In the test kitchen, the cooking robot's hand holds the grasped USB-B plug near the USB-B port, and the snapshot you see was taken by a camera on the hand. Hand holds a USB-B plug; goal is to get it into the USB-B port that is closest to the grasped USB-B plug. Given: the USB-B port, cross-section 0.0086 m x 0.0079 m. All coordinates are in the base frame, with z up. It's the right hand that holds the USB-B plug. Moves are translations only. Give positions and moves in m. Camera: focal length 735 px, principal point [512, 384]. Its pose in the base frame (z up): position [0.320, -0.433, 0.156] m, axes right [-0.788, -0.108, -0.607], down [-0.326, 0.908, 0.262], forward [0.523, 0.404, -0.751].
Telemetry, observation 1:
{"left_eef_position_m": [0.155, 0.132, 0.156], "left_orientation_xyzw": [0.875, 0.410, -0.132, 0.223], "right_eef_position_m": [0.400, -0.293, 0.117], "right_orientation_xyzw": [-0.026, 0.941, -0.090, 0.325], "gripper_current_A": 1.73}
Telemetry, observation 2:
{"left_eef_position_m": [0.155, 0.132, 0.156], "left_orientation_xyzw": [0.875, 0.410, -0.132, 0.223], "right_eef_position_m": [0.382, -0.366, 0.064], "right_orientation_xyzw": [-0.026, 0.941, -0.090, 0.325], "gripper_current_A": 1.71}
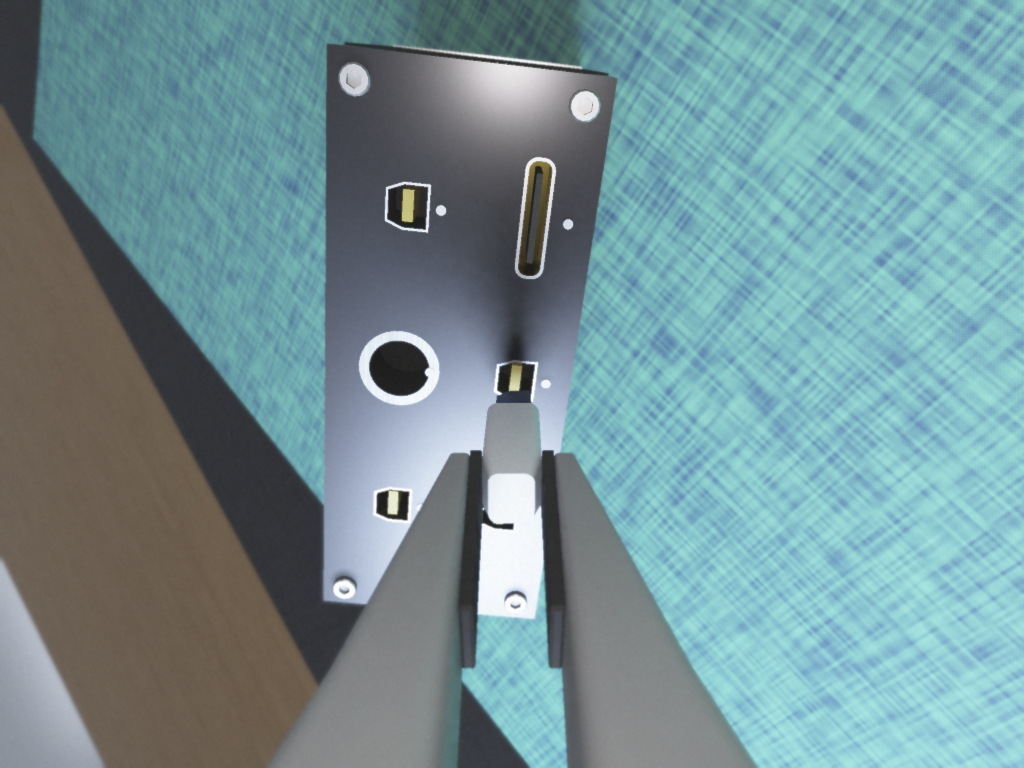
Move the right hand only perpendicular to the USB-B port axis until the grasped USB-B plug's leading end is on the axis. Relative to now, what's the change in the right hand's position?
[0.000, -0.003, 0.000]
